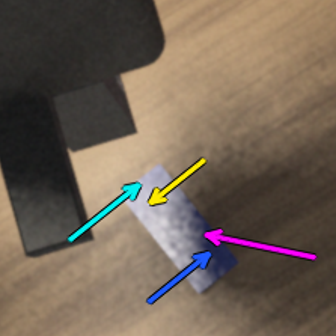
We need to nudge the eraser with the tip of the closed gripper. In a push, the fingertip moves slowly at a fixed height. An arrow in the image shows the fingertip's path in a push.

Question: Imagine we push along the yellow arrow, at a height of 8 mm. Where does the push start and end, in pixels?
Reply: From [203, 160] to [151, 202]

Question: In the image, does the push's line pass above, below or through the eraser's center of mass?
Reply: Above it

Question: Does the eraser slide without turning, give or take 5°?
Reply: No.
